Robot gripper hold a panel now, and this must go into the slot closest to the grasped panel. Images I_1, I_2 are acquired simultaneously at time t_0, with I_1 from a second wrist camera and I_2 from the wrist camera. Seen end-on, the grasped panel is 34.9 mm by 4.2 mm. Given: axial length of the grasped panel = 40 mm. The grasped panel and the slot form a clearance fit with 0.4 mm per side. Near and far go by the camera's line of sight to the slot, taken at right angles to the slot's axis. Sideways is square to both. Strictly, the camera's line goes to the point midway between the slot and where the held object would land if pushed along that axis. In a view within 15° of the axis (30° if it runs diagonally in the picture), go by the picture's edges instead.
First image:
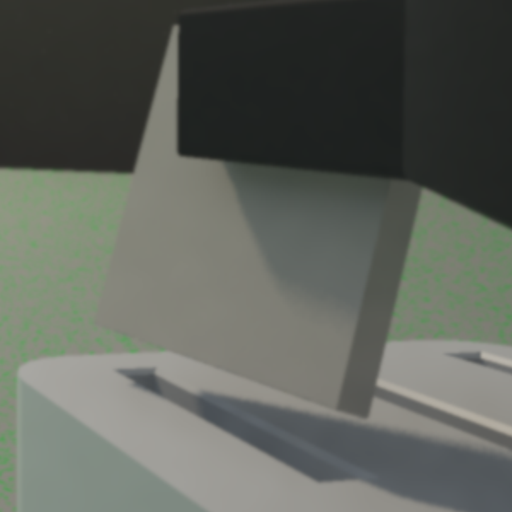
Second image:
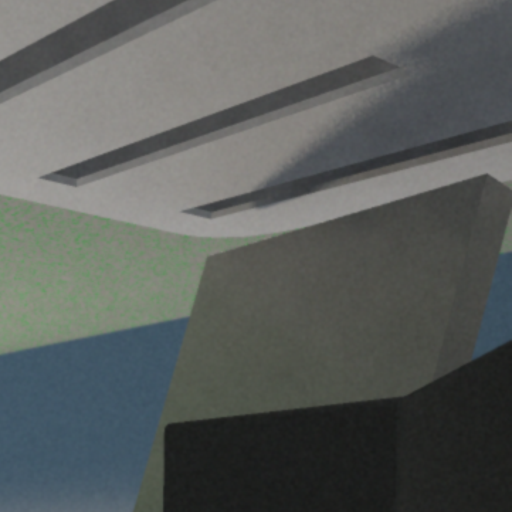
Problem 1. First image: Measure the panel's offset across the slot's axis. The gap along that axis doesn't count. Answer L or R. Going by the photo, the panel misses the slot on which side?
L
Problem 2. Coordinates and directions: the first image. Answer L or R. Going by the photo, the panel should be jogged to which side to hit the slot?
R
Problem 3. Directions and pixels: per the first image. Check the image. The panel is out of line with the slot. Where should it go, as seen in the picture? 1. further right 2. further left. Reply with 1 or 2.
1
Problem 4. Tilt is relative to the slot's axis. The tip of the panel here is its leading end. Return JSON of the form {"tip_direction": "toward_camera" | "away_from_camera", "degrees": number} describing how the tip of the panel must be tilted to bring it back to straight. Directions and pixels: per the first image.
{"tip_direction": "away_from_camera", "degrees": 12}
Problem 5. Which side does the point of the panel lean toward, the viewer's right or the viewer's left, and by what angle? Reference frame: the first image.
The viewer's left, 13°
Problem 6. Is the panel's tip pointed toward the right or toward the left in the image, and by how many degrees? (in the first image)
Toward the left, 13°
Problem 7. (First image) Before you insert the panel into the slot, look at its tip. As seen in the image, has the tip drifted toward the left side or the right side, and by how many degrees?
The left side, 13 degrees
